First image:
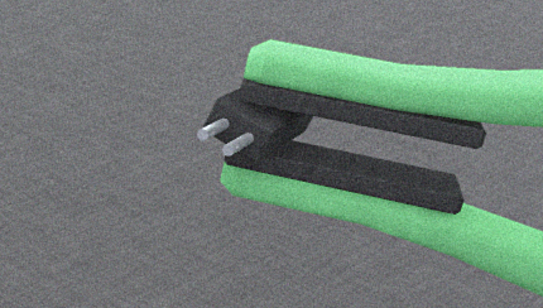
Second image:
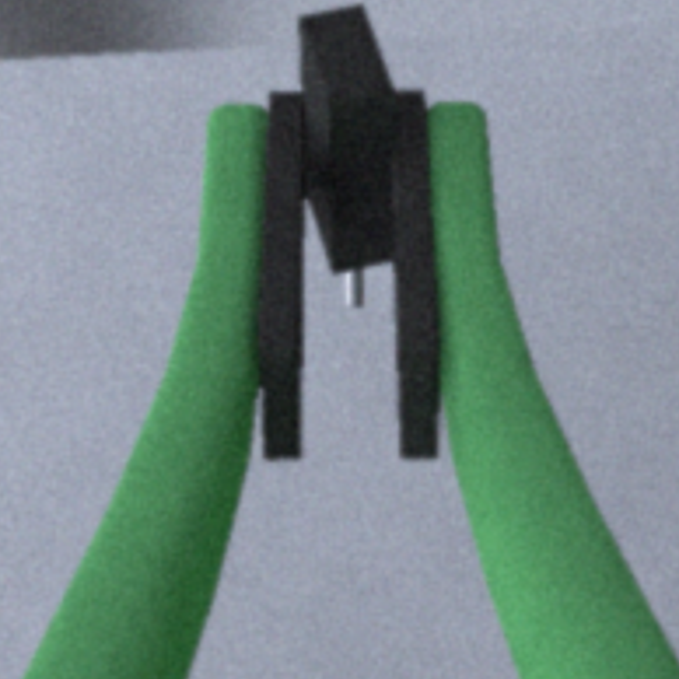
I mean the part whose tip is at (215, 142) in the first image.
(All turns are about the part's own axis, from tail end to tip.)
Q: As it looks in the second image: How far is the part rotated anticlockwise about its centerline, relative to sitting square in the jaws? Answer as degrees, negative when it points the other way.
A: 14
